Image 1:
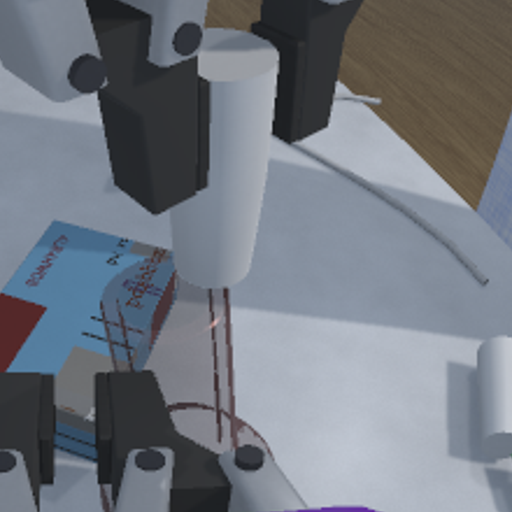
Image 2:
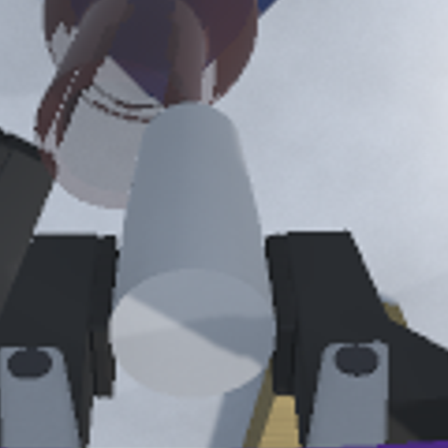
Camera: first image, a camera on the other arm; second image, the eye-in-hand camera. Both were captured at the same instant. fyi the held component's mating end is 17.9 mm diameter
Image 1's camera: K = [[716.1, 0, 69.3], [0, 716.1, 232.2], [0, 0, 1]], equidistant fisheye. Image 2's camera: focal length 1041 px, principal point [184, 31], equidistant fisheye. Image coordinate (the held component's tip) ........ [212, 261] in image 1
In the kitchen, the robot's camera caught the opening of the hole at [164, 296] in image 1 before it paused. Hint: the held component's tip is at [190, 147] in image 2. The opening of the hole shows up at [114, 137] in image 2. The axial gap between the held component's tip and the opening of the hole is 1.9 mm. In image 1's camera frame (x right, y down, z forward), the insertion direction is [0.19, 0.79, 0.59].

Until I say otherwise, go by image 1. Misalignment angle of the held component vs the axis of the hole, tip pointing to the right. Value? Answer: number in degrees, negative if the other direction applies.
-6

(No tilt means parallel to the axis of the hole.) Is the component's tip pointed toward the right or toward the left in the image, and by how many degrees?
Toward the left, 6°

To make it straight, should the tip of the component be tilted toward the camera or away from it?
The tip should be tilted 3° toward the camera.

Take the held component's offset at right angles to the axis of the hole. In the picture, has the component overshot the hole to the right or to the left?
It has overshot to the right.

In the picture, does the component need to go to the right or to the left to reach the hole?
It needs to go to the left.

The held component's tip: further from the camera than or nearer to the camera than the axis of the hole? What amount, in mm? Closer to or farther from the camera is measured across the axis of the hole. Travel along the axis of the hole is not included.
Further, 6.2 mm

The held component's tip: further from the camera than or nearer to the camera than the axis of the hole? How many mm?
Further, 6.2 mm

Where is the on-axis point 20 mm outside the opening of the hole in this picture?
[151, 211]

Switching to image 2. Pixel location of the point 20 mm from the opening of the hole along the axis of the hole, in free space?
[97, 193]

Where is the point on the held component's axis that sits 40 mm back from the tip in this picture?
[192, 312]

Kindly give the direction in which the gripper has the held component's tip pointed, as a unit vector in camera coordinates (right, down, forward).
[0.00, -0.38, 0.92]

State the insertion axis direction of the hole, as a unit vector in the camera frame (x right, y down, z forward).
[0.05, -0.28, 0.96]

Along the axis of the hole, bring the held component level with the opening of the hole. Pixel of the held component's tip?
[191, 142]

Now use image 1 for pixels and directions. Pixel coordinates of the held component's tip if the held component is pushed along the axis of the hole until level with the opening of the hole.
[212, 268]
